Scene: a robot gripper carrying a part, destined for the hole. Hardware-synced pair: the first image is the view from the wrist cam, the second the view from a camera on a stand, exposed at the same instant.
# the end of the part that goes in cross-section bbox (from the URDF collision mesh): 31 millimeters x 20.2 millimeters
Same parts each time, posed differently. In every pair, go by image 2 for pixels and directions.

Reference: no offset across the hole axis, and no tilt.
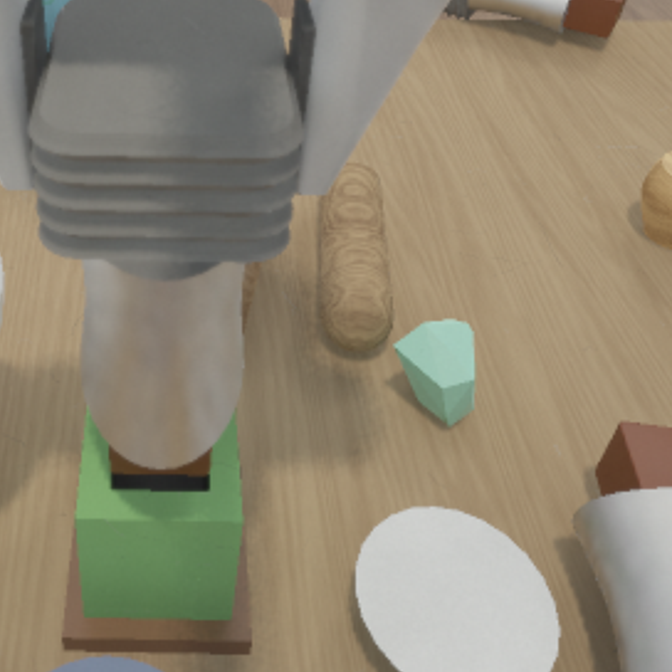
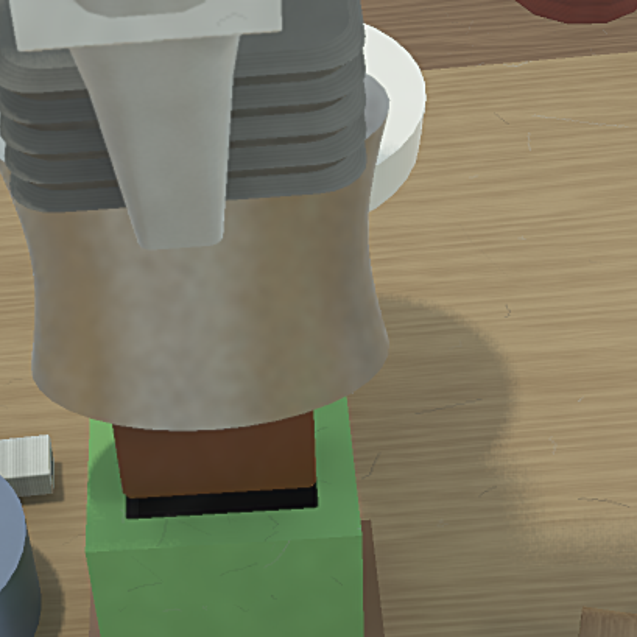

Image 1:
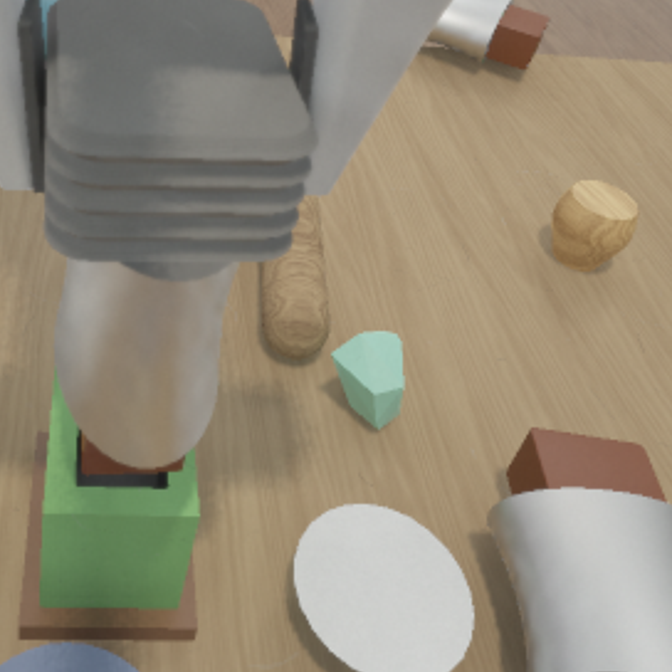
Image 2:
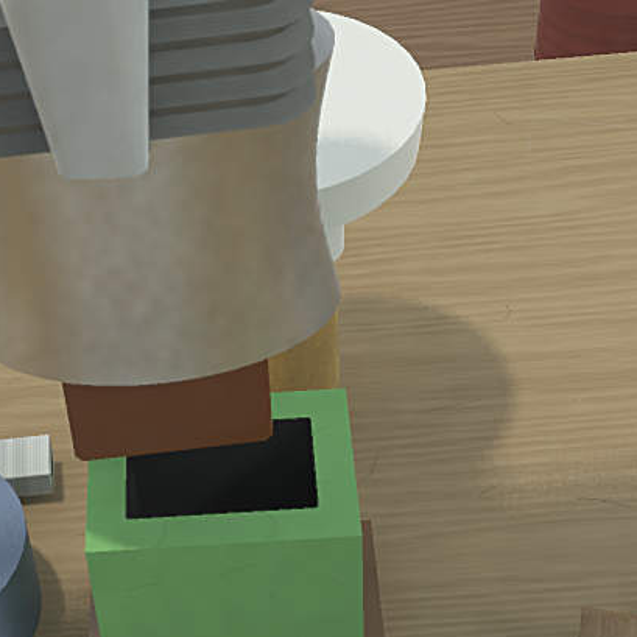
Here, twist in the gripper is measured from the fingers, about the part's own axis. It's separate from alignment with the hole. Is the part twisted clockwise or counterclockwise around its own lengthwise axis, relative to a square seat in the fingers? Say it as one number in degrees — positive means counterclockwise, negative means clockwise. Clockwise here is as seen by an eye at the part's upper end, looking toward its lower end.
7
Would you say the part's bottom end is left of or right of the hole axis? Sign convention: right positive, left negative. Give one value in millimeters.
-7.1
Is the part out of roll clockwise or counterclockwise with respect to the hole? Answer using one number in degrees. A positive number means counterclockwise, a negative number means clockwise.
4
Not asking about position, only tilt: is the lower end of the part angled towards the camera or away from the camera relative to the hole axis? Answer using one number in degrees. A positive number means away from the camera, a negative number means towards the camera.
0
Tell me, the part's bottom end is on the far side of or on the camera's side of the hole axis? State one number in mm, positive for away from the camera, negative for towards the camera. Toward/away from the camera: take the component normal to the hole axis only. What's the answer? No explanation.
0.5
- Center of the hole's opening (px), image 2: (220, 467)

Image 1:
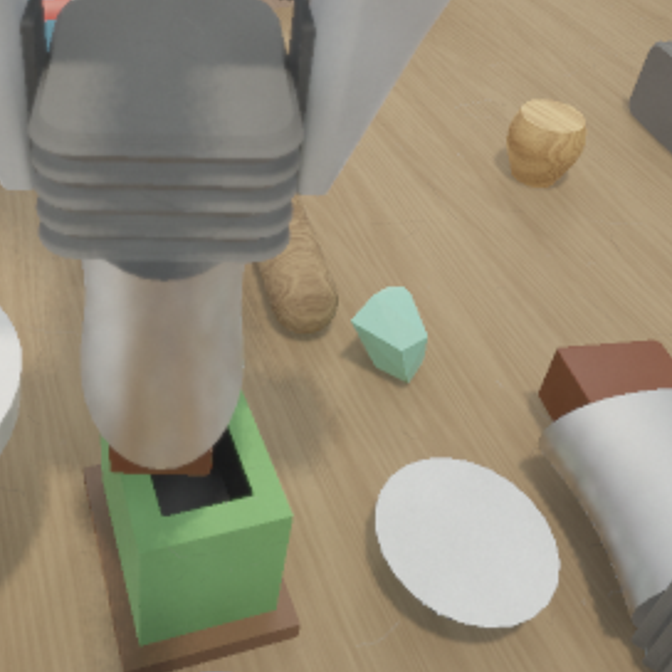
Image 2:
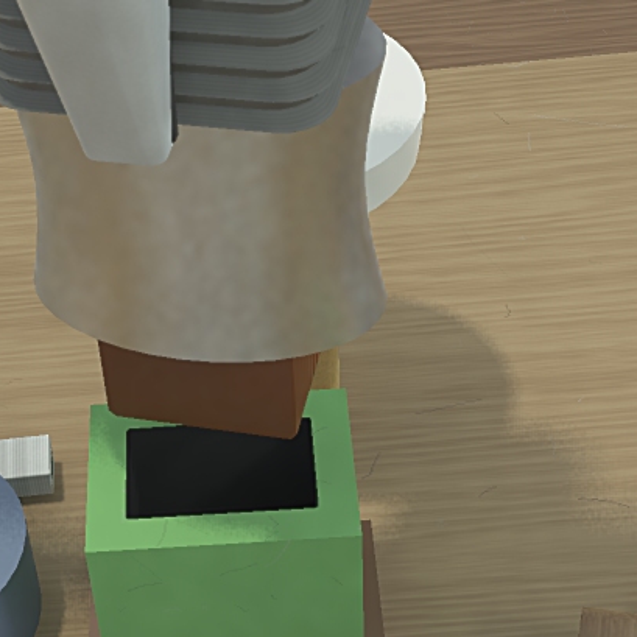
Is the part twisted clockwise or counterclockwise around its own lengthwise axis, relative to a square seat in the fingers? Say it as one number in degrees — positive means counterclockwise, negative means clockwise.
0
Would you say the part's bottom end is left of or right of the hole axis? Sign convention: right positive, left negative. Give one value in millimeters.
0.7
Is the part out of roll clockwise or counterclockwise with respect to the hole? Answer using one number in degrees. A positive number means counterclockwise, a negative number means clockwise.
-15
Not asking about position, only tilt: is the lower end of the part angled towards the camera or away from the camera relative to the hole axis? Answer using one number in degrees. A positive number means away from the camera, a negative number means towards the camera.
0
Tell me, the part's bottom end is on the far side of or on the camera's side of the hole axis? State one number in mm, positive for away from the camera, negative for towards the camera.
6.4
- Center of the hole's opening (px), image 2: (220, 467)

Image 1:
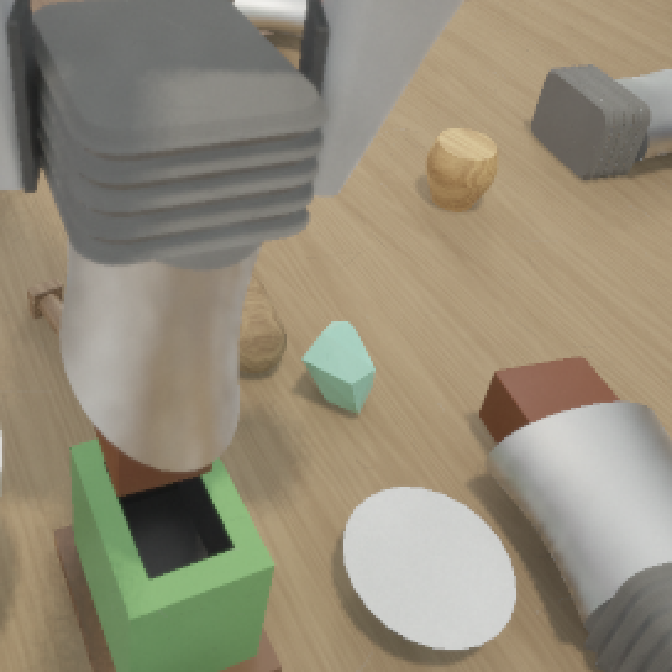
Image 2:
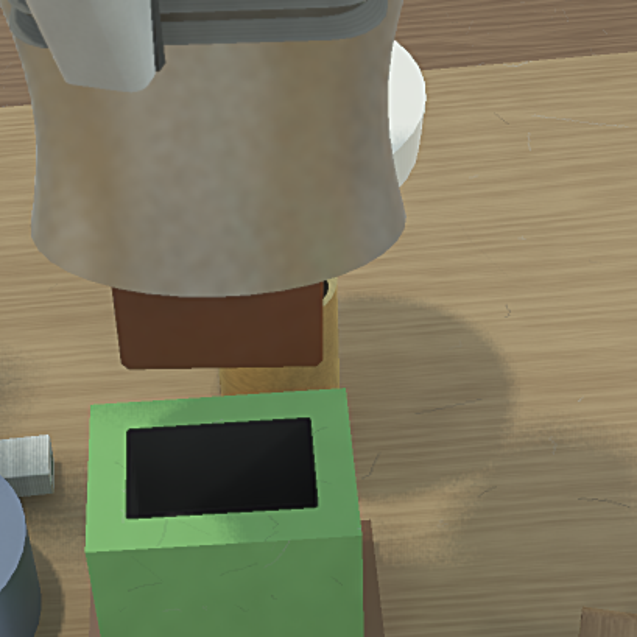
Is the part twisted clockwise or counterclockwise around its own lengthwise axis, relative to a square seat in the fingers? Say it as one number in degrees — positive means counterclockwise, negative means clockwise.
19
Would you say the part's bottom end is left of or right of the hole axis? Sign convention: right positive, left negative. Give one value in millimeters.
2.7
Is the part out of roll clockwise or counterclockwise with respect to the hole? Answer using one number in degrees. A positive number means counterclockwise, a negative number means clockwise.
-3
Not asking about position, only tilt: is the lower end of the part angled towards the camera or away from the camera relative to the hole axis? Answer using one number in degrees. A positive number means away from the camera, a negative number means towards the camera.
2
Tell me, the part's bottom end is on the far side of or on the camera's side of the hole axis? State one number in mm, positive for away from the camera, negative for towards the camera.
5.6
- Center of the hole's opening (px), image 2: (220, 467)
